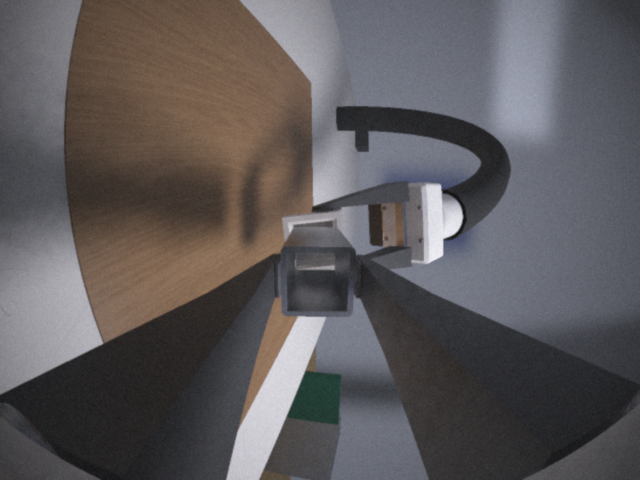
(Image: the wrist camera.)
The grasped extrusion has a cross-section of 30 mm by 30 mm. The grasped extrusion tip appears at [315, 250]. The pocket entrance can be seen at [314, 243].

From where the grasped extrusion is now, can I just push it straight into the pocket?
No. Twist the grasped extrusion 7° counterclockwise, as seen from its rear end. Then push it straight in.
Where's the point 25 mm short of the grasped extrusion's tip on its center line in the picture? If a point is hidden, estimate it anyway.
[316, 259]
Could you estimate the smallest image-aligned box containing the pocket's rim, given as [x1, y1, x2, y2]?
[291, 220, 338, 266]
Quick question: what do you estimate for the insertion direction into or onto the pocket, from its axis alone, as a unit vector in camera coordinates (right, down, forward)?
[-0.03, -0.16, 0.99]
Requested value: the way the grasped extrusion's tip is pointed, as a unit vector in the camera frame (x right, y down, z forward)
[-0.03, -0.16, 0.99]
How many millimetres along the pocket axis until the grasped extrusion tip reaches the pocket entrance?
Can't tell exactly when looking along the axis: roughly 12 to 33 mm. A side view would settle it.
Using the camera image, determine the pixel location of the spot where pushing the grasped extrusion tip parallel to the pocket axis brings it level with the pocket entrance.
[314, 244]
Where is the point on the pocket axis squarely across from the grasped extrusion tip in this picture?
[315, 250]
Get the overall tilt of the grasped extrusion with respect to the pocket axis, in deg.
0
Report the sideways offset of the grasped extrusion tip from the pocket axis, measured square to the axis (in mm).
0.2
